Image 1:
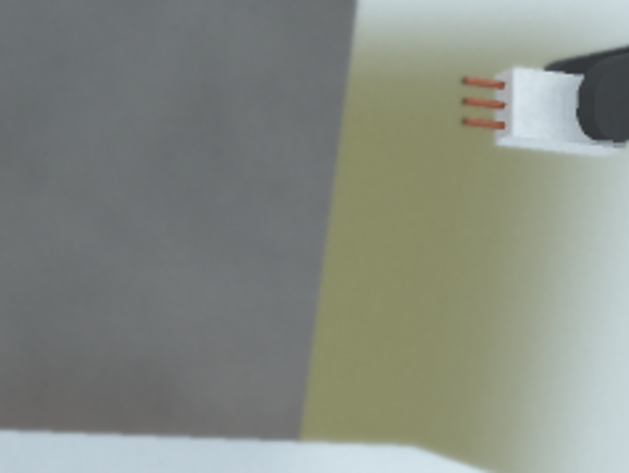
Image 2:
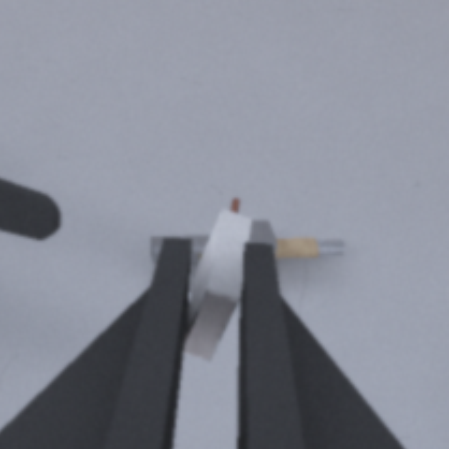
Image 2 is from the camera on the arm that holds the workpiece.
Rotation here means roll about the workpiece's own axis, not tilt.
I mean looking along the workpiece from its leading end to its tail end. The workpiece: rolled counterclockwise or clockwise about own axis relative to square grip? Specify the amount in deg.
counterclockwise, 17.3°
